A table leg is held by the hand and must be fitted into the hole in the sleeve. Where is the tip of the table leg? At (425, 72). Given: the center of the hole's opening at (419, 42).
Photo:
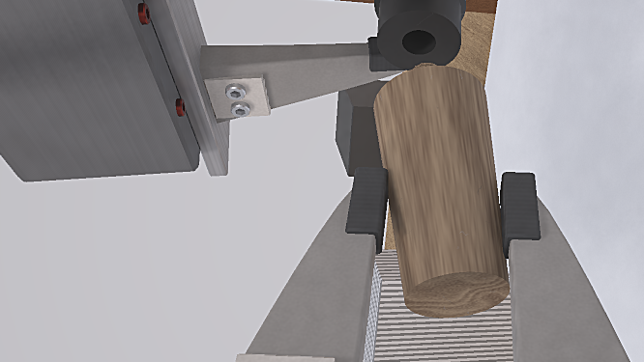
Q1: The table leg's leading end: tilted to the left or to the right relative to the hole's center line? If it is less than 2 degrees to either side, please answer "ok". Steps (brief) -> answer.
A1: Leading end at (425, 72)
50 mm back along its center line: (449, 238)
If it were straight, that would be at (421, 240)
The difference has a component of 27.1 px to the right
At about 4.49 px/mm, that's 27.1 / 4.49 = 6.0 mm
Its rear end leans asin(6.0 / 50) = 7° that way, so its leading end points to the left
=> left
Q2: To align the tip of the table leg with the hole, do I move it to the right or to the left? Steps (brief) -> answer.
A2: Leading end at (425, 72), hole at (419, 42)
Gap along the axis ≈ 10.5 mm
Pushed straight in, it lands at (426, 43)
Its miss has a component of 7.1 px to the right
Scale that way ≈ 3.73 px/mm
Offset = 7.1 / 3.73 = 1.9 mm
=> left
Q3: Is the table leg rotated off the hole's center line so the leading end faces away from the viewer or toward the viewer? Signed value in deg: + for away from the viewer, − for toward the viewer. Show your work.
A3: If it were straight, the table leg would be seen about 47° from end-on
It's seen about 47° from end-on
Its rear end leans 47 - 47 = 0°
=> 0
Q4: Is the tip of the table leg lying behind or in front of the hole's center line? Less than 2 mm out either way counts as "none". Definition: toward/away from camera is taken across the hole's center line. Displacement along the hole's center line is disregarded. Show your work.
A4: Leading end at (425, 72), hole at (419, 42)
Gap along the axis ≈ 10.5 mm
Pushed straight in, it lands at (426, 43)
Its miss has a component of 0.3 px away from the viewer
Scale that way ≈ 2.71 px/mm
Offset = 0.3 / 2.71 = 0.1 mm
=> none
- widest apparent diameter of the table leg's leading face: 29 px
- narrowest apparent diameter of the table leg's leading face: 20 px
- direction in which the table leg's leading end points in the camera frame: [-0.10, -0.85, 0.52]
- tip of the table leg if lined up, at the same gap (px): (418, 71)
